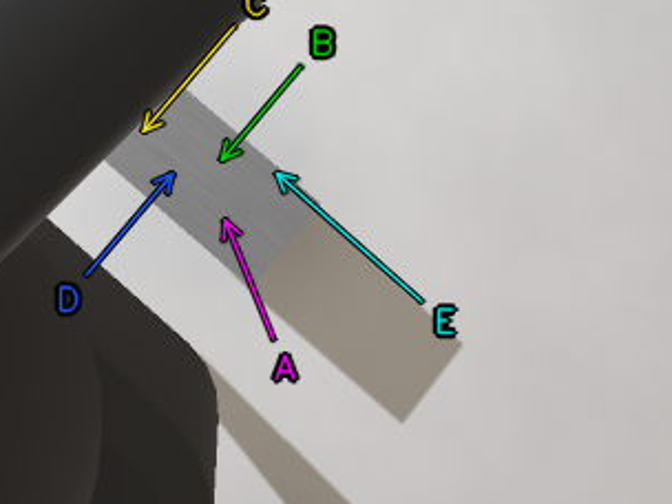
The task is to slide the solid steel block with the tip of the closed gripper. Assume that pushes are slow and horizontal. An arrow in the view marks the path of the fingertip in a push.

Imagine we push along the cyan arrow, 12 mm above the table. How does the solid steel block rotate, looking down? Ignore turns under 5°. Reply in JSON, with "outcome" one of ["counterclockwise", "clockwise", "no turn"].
{"outcome": "counterclockwise"}
